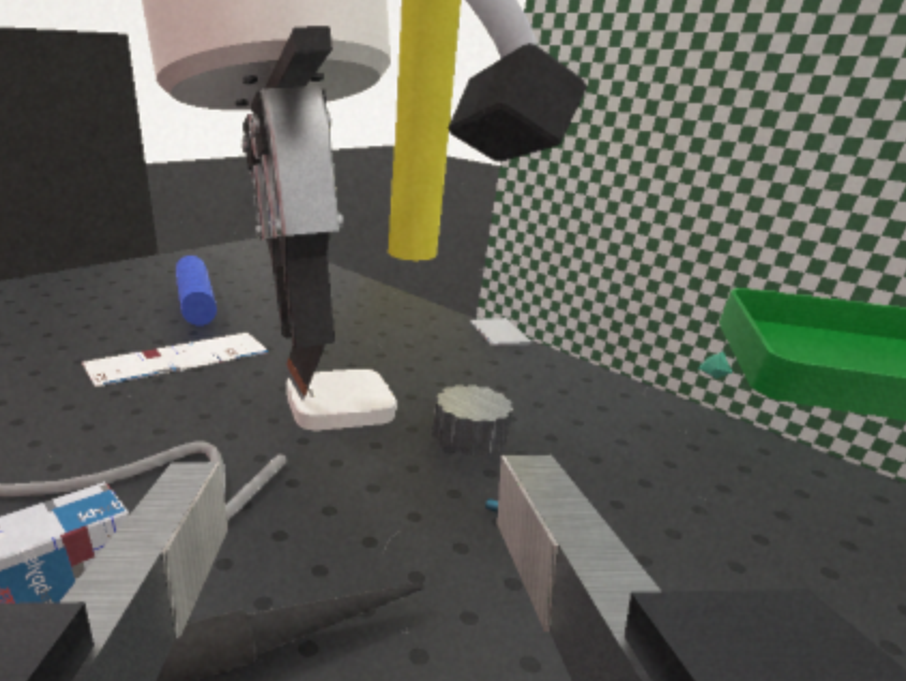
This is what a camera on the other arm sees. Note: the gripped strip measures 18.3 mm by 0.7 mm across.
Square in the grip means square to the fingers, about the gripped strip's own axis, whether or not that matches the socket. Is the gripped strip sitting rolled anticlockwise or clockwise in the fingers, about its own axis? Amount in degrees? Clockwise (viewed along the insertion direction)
anticlockwise, 25°

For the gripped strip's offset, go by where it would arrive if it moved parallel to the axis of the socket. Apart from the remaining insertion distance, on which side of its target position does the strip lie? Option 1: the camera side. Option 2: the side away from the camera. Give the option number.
1

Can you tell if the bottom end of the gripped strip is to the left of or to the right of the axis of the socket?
left

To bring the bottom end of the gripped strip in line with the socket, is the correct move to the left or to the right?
right

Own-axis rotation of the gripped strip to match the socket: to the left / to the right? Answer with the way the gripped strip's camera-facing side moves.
left

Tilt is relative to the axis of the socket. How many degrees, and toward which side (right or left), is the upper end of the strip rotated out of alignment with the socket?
12° to the right

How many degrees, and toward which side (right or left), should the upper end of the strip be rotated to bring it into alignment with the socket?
12° to the left

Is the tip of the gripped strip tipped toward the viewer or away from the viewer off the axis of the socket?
away

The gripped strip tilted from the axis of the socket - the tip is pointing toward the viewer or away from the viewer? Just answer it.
away

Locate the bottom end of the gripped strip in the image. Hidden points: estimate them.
(294,385)

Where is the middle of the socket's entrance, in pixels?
(308,387)

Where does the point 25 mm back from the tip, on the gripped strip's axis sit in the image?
(305,352)

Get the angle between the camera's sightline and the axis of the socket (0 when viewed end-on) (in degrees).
63°

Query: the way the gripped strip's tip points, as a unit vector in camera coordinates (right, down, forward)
[-0.28, 0.46, 0.84]

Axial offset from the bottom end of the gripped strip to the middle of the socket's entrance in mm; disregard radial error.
6.7 mm

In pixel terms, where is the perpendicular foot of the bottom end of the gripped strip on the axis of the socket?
(308,375)

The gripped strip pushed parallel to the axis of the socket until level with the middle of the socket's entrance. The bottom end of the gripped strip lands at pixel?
(294,398)

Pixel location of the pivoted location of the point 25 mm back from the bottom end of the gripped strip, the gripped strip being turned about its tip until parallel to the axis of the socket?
(293,333)
